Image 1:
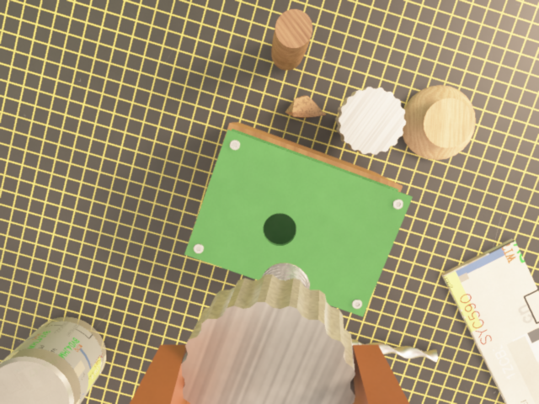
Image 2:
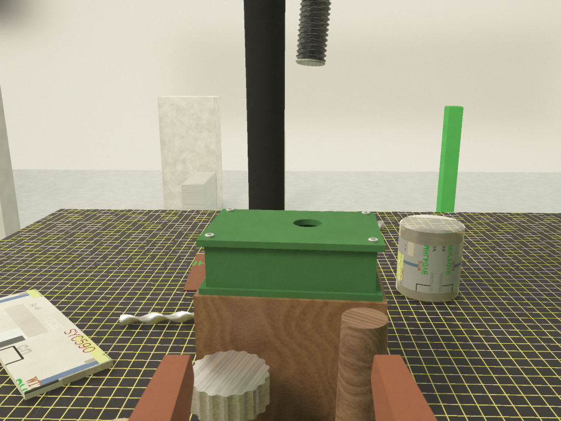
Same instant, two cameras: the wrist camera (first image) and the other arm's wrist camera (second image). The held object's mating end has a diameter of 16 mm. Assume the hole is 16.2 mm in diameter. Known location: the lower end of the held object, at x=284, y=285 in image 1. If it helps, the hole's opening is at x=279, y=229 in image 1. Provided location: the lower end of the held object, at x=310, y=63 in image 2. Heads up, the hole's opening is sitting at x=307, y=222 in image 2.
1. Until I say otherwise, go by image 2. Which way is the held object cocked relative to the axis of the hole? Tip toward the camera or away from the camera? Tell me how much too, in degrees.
7° toward
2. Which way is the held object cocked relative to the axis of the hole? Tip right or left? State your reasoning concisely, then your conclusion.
Tip at x=310, y=63
30 mm back along its center line: x=315, y=2
If it were straight, that would be at x=311, y=1
The difference has a component of 4.4 px right
At about 1.99 px/mm, that's 4.4 / 1.99 = 2.2 mm
Its back end leans asin(2.2 / 30) = 4° that way, so its tip points left
Answer: left
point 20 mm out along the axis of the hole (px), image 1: x=280, y=239
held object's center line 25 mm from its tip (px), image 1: x=277, y=323
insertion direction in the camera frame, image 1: [0.00, -0.16, 0.99]
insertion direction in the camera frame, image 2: [0.00, 0.97, 0.26]
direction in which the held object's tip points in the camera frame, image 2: [-0.08, 0.99, 0.14]
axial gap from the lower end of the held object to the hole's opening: 85.5 mm
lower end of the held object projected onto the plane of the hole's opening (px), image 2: x=308, y=223
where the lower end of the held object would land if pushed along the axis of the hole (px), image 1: x=279, y=227
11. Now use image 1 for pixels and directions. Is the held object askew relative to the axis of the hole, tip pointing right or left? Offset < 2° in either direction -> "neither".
right
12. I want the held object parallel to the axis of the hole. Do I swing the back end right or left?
right
